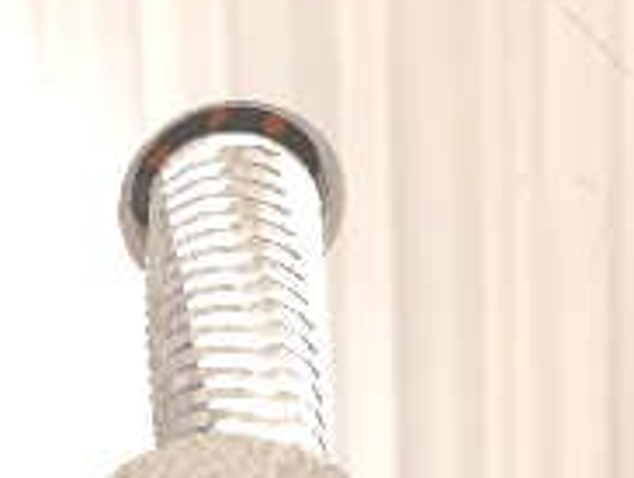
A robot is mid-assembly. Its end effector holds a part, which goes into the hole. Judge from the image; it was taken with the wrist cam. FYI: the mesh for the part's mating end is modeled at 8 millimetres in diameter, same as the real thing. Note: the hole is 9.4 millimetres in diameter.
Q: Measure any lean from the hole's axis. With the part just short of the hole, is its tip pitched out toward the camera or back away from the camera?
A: Out toward the camera

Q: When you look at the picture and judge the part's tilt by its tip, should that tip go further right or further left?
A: The tip should go further left.

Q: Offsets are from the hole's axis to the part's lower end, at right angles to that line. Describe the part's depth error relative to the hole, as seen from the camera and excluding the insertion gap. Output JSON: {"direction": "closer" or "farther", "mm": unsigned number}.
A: {"direction": "closer", "mm": 0.8}
